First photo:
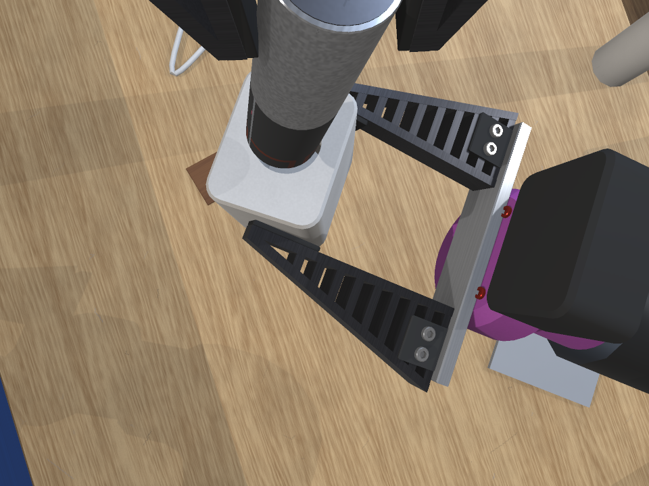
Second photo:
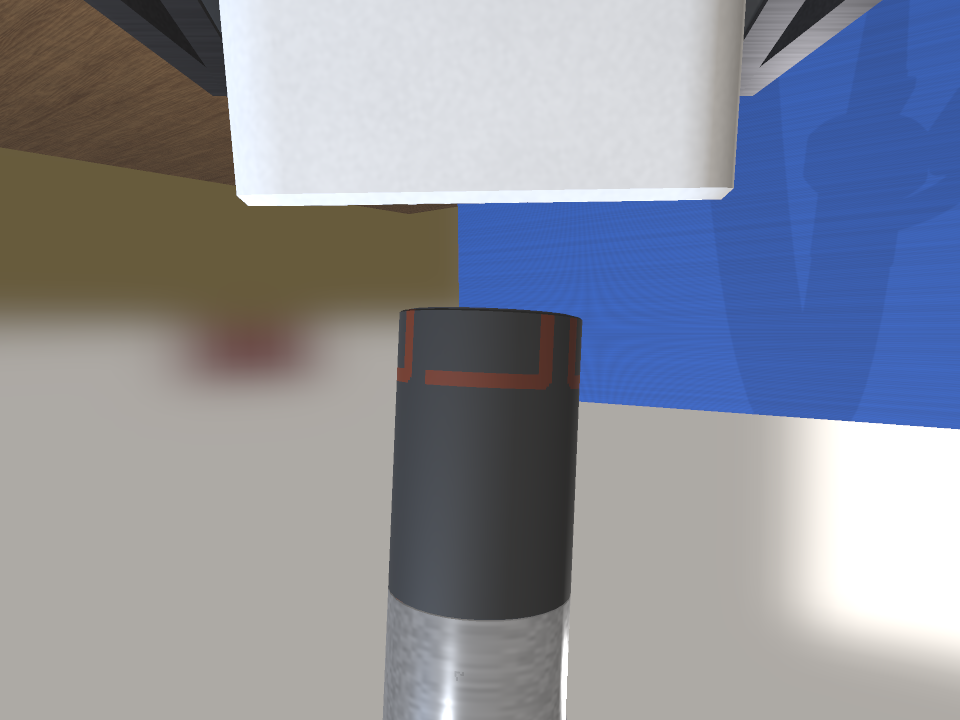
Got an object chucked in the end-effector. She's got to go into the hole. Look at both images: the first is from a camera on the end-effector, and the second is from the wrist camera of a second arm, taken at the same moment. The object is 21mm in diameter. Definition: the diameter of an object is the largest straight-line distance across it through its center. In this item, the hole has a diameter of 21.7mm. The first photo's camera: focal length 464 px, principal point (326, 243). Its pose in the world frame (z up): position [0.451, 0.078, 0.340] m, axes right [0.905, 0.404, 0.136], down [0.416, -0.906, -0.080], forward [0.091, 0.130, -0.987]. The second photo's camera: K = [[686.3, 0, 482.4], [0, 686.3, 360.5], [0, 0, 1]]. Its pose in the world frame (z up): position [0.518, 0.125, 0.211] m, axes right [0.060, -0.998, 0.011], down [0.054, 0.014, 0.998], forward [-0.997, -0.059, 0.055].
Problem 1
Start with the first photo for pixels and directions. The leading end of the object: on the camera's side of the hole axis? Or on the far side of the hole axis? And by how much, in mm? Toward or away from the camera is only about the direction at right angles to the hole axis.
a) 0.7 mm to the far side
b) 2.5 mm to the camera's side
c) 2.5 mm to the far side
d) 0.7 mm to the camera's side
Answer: b

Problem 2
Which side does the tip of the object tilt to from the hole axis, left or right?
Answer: left

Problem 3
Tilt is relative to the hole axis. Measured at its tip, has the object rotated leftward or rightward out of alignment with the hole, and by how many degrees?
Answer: Leftward, 12°

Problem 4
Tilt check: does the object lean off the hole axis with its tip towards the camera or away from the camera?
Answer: away
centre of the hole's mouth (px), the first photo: (287, 140)
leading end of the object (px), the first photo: (283, 133)
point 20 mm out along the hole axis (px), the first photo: (279, 114)
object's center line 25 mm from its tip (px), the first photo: (294, 96)
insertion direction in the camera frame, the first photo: [0.02, 0.14, 0.99]
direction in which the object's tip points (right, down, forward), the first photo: [-0.20, 0.11, 0.97]
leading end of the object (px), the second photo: (490, 313)
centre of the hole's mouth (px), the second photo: (468, 203)
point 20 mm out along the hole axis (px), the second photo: (472, 374)
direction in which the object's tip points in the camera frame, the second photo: [0.04, -1.00, -0.01]
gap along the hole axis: 12.5 mm
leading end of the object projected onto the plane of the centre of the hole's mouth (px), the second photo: (489, 202)
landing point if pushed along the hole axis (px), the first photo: (287, 148)

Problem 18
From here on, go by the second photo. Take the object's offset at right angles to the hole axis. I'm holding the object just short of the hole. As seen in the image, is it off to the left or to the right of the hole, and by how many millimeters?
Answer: To the right, 2.3 mm

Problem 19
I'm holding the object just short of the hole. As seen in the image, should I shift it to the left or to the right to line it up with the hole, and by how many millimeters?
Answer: To the left, 2.3 mm
